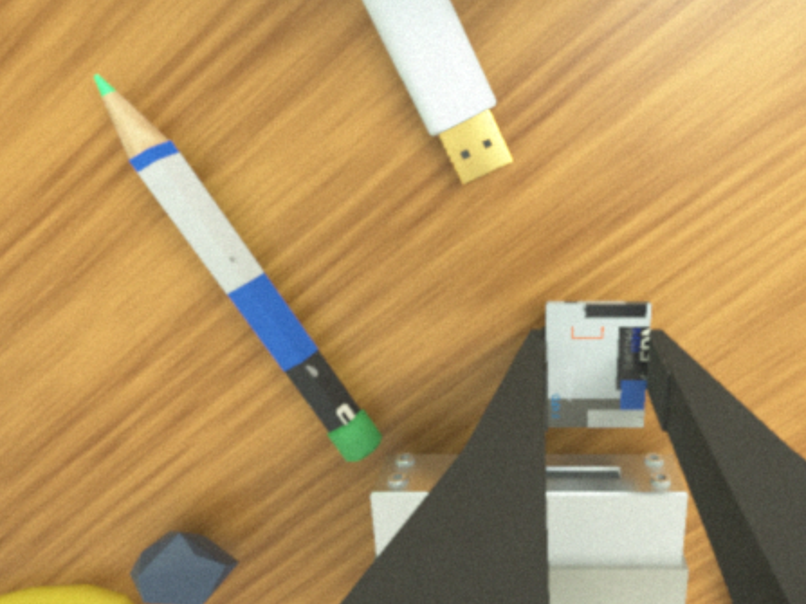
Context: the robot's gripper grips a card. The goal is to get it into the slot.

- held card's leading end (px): (594, 425)
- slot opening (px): (565, 473)
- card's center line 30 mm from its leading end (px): (598, 310)
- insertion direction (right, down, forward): [0.00, 0.94, 0.33]
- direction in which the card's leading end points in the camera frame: [0.00, 0.94, 0.33]
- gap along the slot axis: 8.5 mm
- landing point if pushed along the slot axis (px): (593, 455)

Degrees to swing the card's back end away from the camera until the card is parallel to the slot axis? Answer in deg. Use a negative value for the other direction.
0

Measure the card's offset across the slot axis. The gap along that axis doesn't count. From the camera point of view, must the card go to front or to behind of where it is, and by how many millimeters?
To front, 8.5 mm

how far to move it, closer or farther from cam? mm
closer, 8.5 mm

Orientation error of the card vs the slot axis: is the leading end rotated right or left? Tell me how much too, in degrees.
0°
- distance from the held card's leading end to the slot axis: 10.8 mm
